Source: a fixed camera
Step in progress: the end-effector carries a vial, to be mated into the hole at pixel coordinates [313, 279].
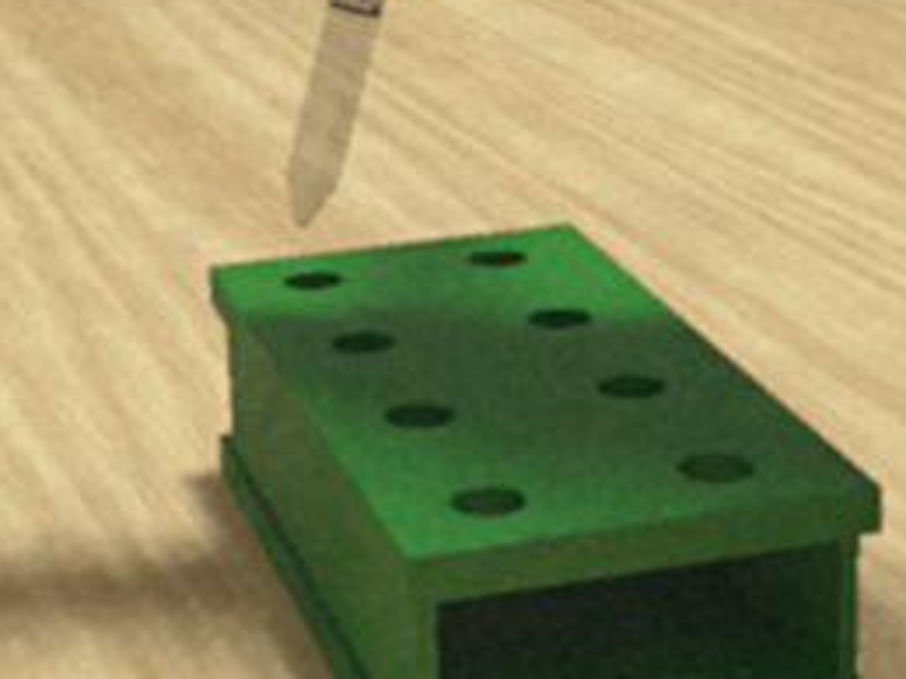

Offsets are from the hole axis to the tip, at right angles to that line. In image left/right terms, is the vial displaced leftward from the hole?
Yes

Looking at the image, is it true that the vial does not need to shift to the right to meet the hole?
No

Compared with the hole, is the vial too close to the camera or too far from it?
Too close

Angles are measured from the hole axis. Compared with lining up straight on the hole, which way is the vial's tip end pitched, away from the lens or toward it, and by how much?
Toward the lens, 7°

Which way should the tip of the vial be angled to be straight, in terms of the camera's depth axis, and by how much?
Away from the camera, 7°

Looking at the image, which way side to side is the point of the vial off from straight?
Left

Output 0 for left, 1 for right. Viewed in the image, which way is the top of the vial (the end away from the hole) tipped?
1
